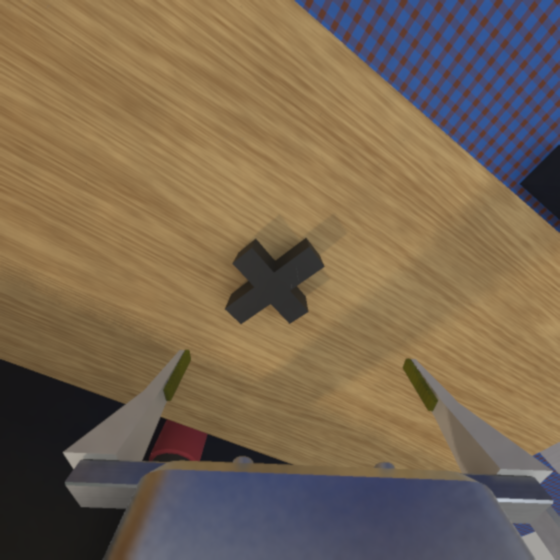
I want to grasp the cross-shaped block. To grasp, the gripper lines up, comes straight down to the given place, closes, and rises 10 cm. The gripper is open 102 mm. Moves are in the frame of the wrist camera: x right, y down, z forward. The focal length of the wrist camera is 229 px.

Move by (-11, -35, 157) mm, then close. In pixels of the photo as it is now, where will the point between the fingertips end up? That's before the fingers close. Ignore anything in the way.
(278, 282)

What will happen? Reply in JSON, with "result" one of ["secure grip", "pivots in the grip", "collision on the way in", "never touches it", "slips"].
{"result": "secure grip"}
